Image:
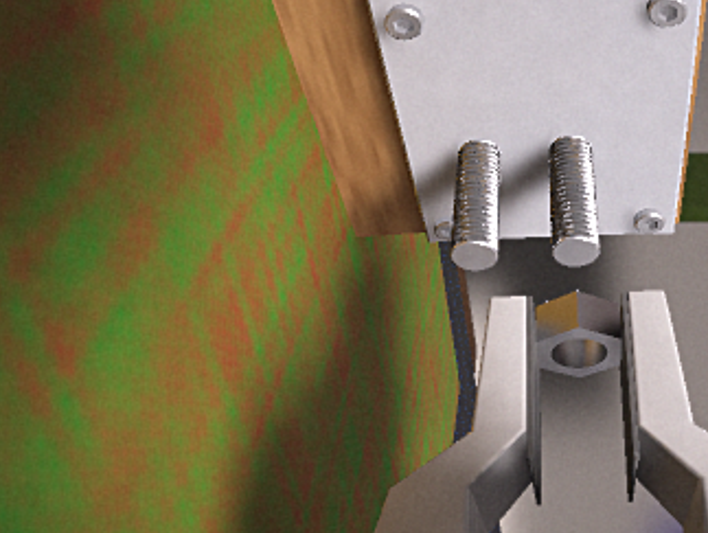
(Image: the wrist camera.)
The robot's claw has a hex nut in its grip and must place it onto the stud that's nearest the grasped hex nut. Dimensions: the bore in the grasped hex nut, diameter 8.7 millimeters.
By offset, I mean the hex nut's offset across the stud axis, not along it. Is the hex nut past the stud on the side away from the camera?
Yes

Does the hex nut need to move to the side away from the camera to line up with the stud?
No
